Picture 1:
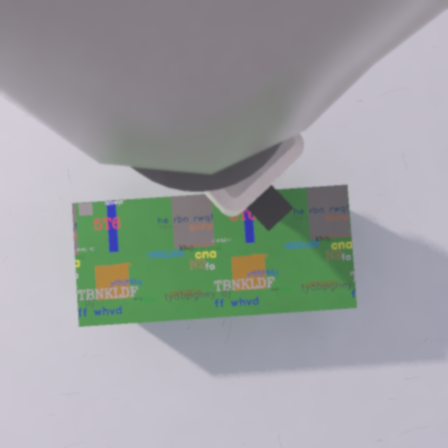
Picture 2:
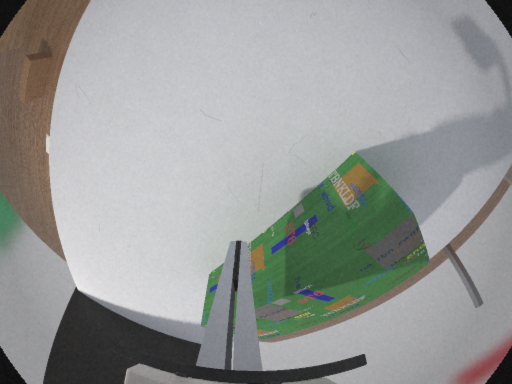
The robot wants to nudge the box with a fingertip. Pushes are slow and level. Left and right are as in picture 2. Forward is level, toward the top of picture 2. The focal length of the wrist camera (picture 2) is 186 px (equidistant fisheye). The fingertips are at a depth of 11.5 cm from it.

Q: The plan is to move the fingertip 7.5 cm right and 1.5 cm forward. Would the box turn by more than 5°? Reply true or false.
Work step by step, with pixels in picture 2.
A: The push goes from (239, 247) to (356, 227).
In picture 2, it goes mostly right.
The center of mass is at (302, 278).
The push's line passes above the center of mass.
Pushing right, above the center of mass, turns it clockwise.
Answer: true

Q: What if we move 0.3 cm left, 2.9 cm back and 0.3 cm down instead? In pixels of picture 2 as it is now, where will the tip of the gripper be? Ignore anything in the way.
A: (239, 267)

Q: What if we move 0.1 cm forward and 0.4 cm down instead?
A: (239, 242)

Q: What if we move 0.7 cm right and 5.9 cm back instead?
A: (251, 288)

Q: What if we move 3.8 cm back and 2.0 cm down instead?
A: (243, 256)
